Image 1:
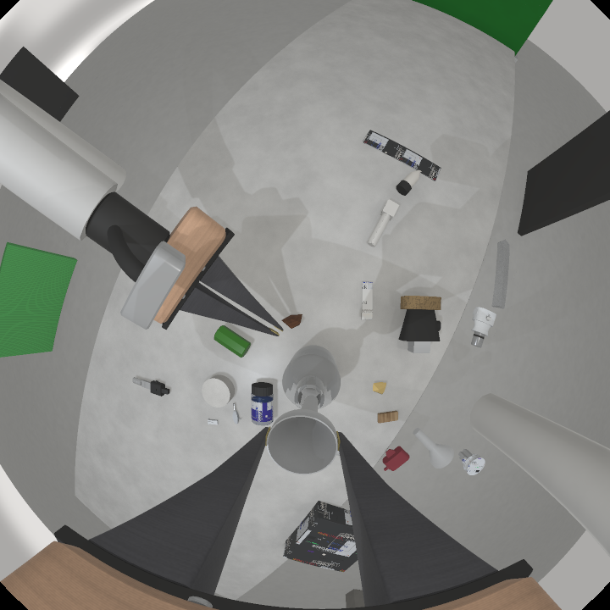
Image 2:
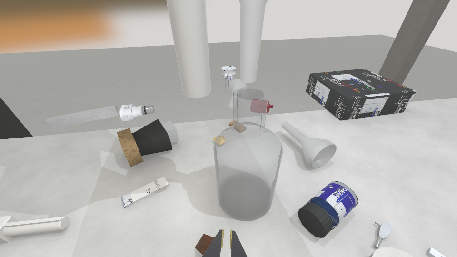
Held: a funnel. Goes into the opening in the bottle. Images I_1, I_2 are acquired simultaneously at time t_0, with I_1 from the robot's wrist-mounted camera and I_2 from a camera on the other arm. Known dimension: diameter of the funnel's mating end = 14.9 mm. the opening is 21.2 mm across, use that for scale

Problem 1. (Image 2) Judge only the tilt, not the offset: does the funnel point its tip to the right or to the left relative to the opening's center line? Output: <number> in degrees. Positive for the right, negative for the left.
-1
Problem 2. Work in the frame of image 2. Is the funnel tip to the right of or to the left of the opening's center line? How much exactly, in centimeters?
0.26 cm left
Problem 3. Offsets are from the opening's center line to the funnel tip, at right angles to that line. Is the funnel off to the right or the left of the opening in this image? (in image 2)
The left
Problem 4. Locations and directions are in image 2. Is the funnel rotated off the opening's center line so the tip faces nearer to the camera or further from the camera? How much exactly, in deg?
1 degree further
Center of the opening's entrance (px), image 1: [309, 398]
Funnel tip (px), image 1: [311, 401]
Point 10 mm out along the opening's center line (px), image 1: [308, 402]
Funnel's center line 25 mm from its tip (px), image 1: [309, 411]
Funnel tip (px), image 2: [248, 79]
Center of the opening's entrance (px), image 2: [250, 94]
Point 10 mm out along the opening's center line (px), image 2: [251, 81]
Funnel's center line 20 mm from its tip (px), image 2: [249, 51]
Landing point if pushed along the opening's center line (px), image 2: [247, 93]
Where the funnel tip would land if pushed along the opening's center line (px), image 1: [311, 397]
